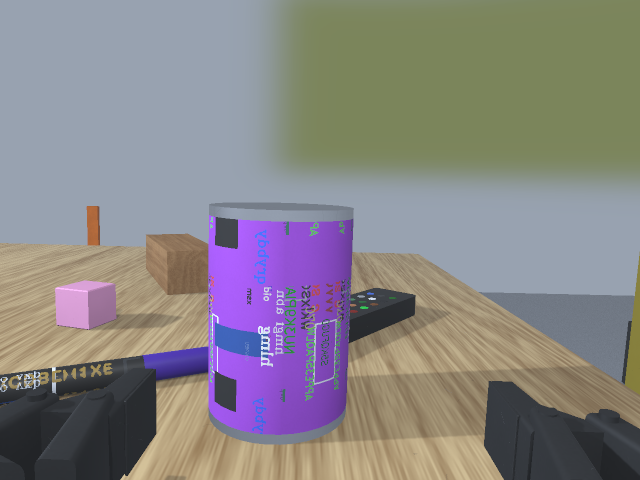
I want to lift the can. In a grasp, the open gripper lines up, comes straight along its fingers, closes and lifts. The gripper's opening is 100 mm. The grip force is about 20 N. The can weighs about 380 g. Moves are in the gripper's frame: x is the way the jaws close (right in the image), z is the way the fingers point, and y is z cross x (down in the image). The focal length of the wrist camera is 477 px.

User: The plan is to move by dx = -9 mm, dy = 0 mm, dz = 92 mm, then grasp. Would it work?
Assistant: No

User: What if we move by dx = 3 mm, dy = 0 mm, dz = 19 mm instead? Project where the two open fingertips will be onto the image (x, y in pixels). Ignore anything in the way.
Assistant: (185, 376) and (477, 387)

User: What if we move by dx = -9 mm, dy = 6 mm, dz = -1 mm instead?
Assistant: (126, 419) and (455, 431)

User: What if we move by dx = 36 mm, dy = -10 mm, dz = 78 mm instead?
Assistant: (292, 307) and (509, 314)

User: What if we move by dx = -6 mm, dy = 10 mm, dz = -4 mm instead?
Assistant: (131, 437) and (467, 450)
